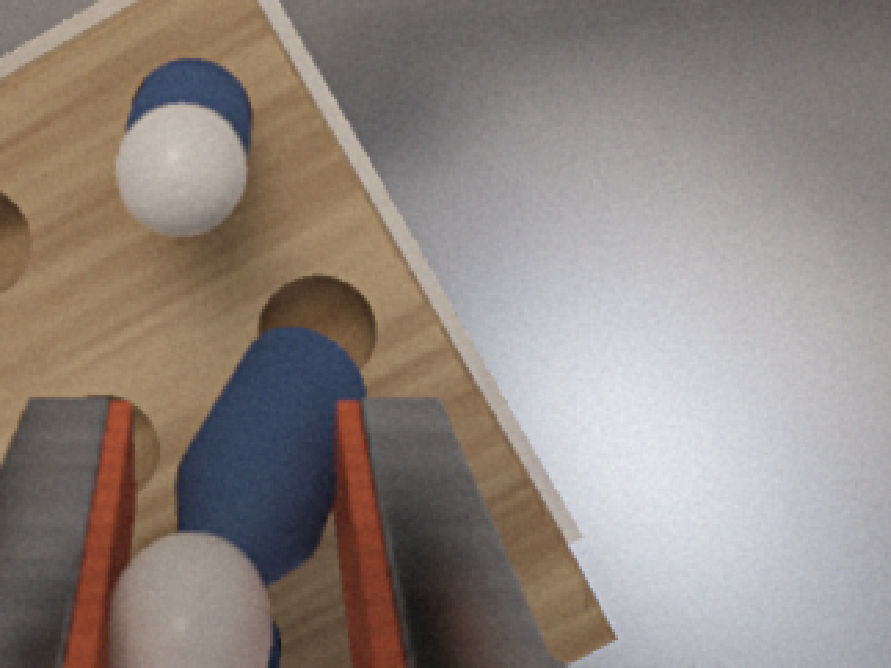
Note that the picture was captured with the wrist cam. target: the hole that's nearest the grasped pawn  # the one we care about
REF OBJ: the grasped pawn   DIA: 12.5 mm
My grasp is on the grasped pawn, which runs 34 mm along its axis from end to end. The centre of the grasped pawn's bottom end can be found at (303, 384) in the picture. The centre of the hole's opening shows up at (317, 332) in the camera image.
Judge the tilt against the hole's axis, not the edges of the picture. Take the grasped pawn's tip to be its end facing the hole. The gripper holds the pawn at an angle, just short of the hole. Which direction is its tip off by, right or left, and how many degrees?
Right, 21 degrees
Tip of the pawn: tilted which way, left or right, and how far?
21° to the right
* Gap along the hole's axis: 13.1 mm
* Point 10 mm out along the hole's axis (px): (326, 378)
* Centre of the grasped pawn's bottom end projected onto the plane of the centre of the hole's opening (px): (294, 323)
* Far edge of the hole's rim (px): (326, 388)
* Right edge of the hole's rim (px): (376, 323)
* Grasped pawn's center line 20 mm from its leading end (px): (232, 536)
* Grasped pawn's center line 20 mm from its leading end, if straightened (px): (323, 522)
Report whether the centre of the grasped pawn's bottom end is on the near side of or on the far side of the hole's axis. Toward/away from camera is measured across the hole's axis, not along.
Near side
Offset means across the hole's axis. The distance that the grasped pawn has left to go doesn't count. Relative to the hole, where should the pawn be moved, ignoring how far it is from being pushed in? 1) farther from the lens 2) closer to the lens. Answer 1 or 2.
1
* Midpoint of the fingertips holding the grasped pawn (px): (234, 452)
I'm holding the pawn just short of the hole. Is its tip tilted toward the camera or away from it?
Toward the camera.
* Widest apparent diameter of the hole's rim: 120 px
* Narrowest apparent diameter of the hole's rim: 114 px
